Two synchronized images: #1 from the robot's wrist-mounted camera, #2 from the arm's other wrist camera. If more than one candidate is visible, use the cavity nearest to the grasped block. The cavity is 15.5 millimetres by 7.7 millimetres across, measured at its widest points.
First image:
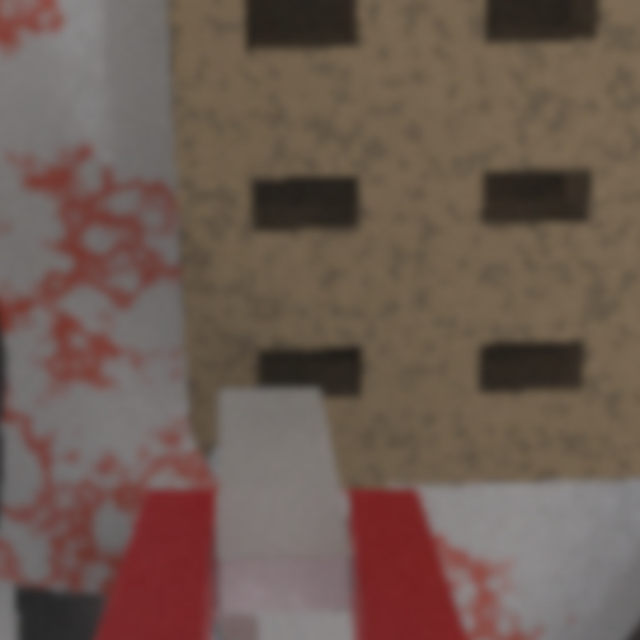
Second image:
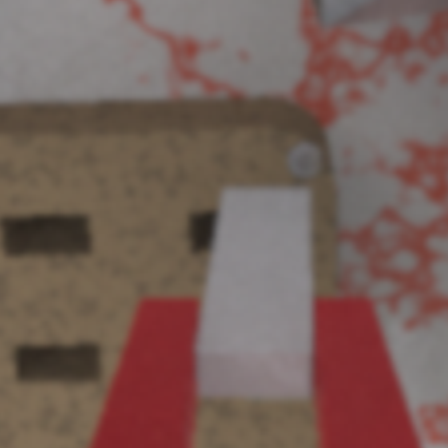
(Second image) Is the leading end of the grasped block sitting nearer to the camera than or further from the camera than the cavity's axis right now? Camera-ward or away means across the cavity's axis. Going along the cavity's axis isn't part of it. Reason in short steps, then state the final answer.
The second image: tip at (266, 206), cavity at (233, 231)
The first image: tip at (269, 411), cavity at (309, 373)
Let g be the gap along the axis, d the offset away from the second image's camera, and s the offset to the right in the second image
s ≈ 5.6 mm
In the second image it looks -4.7 mm out along the axis: 0.32 g + 0.95 d - 0.03 s = -4.7
In the first image it looks 5.0 mm out along the axis: 0.28 g - 0.95 d - 0.13 s = 5.0
Solving: g = 2.0 mm, d = -5.4 mm
Final answer: nearer
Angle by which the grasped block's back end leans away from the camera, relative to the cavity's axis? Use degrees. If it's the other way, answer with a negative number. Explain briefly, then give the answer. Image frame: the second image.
If it were straight, the grasped block would be seen about 18° from end-on
It's seen about 19° from end-on
Its back end leans 19 - 18 = 1° further from the camera, so its tip points nearer to the camera
Final answer: 1
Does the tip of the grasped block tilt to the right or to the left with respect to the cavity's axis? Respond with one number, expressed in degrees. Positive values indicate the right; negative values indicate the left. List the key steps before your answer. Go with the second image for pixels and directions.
Tip at (266, 206)
50 mm back along its center line: (257, 324)
If it were straight, that would be at (266, 317)
The difference has a component of 8.0 px to the left
At about 7.3 px/mm, that's 8.0 / 7.3 = 1.1 mm
Its back end leans asin(1.1 / 50) = 1° that way, so its tip points to the right
Final answer: 1
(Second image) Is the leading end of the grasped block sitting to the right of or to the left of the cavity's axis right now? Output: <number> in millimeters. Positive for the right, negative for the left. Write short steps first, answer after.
Tip at (266, 206), cavity at (233, 231)
Gap along the axis ≈ 1.9 mm
Pushed straight in, it lands at (266, 203)
Its miss has a component of 32.2 px to the right
Scale that way ≈ 5.8 px/mm
Offset = 32.2 / 5.8 = 5.6 mm
Final answer: 5.6
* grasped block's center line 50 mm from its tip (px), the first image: (280, 533)
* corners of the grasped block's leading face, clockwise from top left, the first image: (219, 389), (319, 388), (319, 433), (220, 434)
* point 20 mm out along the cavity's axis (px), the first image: (312, 415)
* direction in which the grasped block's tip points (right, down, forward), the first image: [-0.03, -0.34, 0.94]
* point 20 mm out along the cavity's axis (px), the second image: (230, 271)
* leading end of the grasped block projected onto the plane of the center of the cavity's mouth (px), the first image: (269, 407)
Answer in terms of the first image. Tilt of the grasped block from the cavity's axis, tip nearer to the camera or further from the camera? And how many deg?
further, 1°
